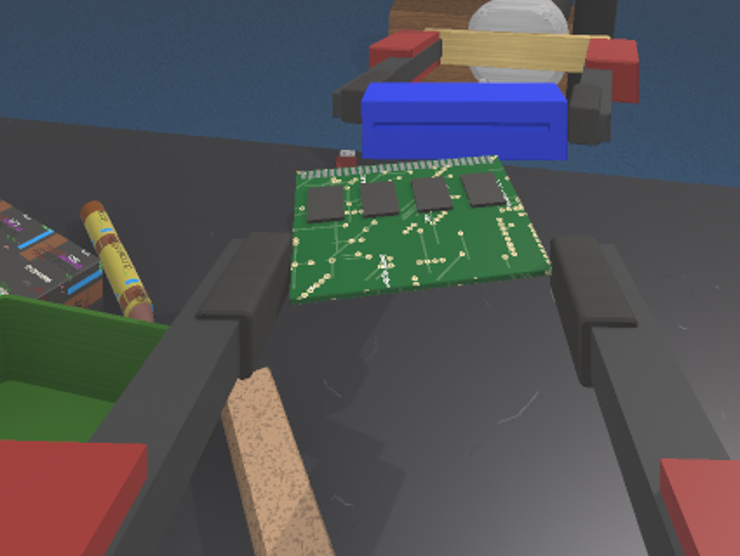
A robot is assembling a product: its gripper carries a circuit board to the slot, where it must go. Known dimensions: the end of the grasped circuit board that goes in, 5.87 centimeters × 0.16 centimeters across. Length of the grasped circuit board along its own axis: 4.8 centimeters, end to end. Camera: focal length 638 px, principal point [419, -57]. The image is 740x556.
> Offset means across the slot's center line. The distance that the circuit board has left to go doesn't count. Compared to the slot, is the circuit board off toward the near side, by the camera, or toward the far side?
Toward the far side, 1.9 mm.
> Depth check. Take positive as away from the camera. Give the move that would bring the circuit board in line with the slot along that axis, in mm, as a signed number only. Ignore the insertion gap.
-1.9
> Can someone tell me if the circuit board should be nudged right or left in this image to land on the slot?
It should be nudged right.
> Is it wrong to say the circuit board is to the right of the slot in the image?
Yes
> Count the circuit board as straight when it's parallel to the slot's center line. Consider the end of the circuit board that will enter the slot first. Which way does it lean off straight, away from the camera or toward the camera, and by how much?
Toward the camera, 10°
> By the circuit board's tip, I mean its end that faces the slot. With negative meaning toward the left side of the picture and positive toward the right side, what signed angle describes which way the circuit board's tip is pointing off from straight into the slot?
-12°
